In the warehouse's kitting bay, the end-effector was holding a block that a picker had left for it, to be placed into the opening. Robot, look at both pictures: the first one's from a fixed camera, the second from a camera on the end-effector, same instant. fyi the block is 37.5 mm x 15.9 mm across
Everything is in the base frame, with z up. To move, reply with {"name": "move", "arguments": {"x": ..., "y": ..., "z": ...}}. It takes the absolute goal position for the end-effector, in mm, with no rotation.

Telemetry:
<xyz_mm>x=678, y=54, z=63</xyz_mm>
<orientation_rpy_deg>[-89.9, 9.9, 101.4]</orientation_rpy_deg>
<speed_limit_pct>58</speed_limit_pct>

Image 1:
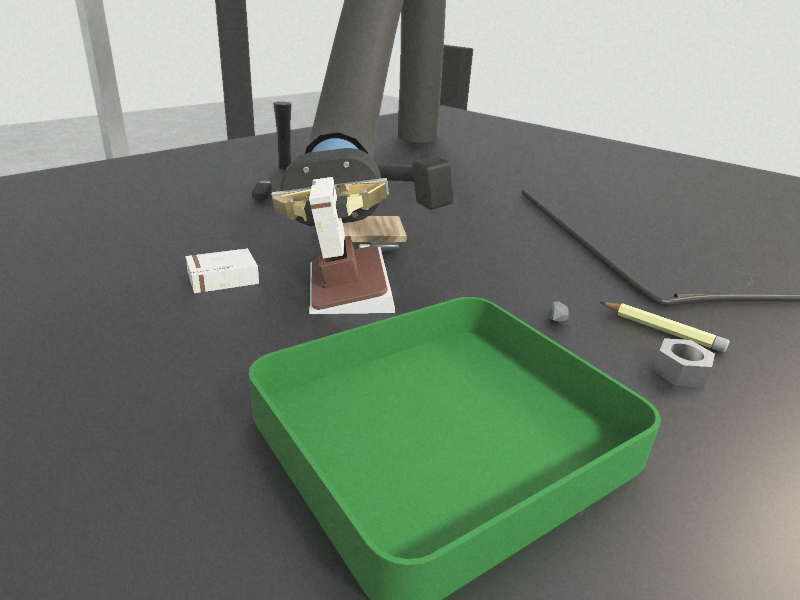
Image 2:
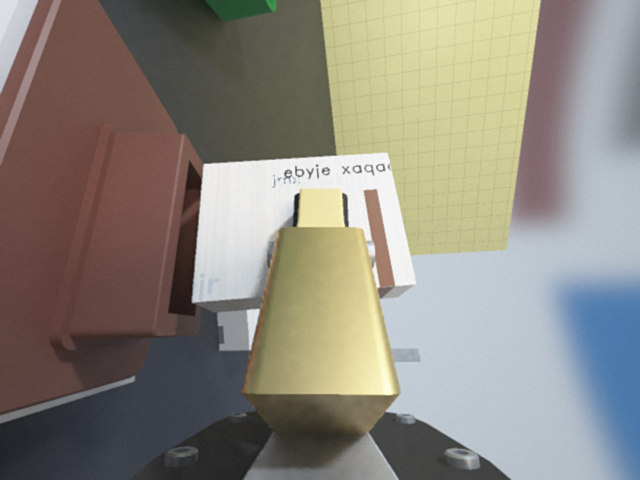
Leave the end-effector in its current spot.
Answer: {"name": "move", "arguments": {"x": 678, "y": 54, "z": 63}}
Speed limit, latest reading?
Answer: 58%
